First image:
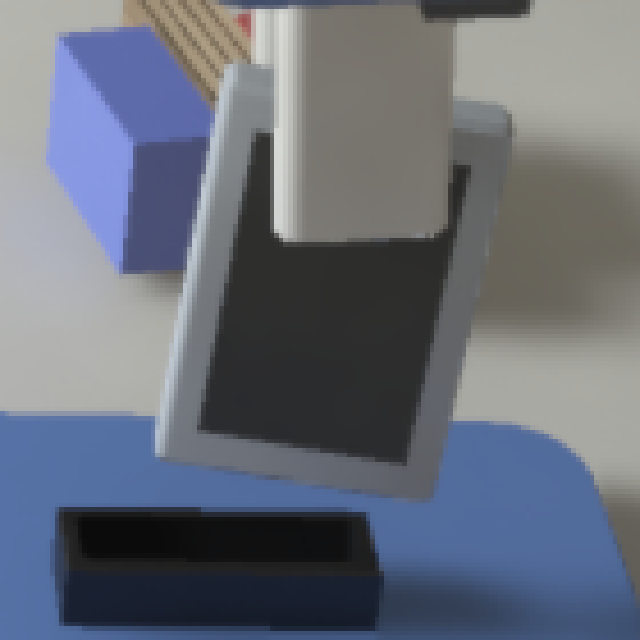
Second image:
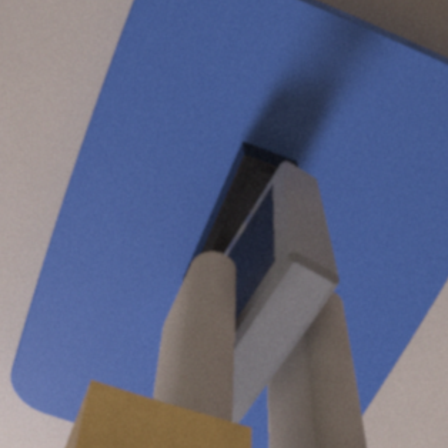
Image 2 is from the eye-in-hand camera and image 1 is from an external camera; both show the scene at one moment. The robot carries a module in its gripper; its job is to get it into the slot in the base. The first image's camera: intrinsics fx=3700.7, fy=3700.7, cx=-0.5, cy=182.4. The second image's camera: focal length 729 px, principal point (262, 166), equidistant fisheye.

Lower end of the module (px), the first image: (292, 470)
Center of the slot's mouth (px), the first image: (219, 538)
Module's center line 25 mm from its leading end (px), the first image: (332, 276)
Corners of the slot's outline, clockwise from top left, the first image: (74, 514), (353, 518), (365, 563), (81, 559)
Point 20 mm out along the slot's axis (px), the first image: (236, 396)
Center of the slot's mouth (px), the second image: (239, 239)
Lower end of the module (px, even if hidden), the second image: (259, 235)
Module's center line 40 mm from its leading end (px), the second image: (256, 331)
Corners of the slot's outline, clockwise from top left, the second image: (249, 166), (289, 181), (229, 305), (192, 293)
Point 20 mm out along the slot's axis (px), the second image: (243, 289)
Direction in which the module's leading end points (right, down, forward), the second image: [0.01, -0.27, 0.96]
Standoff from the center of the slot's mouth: 10.4 mm
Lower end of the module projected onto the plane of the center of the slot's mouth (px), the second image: (255, 212)
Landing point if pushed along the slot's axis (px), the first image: (283, 543)

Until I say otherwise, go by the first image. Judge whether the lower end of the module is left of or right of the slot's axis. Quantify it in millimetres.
Right, 7.5 mm

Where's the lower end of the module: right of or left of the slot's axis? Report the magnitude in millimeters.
Right, 7.5 mm

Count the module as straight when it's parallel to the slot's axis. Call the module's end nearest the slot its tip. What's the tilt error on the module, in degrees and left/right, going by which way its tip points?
3.8° left

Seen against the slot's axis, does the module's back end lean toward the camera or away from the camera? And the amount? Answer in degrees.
Away, 7.7°

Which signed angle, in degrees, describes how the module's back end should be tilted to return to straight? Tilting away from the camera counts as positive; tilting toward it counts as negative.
-7.7°

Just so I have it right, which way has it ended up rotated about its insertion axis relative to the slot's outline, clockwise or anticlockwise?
Clockwise

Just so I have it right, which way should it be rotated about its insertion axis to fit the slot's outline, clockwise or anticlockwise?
Anticlockwise

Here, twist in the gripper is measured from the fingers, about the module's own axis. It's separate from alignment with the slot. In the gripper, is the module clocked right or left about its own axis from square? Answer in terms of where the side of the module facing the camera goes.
Left

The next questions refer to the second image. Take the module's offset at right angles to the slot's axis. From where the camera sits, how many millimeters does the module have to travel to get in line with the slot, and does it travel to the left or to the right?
4.2 mm, to the left

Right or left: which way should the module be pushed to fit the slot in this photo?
It should be pushed to the left.

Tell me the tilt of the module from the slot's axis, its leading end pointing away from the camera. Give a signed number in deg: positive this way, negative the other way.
7.9

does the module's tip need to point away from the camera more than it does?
no
